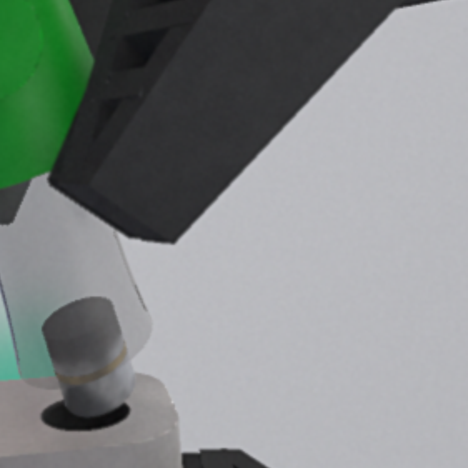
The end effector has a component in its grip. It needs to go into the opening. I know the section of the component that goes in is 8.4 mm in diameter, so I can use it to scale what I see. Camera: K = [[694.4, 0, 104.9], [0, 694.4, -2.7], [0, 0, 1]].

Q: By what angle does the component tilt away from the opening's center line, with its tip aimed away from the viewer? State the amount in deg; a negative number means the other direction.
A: 13
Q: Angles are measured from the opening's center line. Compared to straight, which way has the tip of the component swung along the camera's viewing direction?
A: Away from the camera
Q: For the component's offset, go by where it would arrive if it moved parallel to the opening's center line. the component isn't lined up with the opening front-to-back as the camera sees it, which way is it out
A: back, away from the camera
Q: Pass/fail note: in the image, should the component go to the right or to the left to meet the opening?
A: To the left
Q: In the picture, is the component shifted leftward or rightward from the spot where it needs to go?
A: It's shifted rightward.
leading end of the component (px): [101, 391]
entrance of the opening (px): [85, 412]
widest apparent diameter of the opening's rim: 84 px
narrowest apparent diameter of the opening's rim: 33 px
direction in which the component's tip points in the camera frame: [0.29, 0.95, 0.05]
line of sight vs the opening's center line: 70°
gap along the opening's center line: 1.5 mm
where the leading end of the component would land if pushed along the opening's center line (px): [101, 406]
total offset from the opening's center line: 2.3 mm
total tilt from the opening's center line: 19°
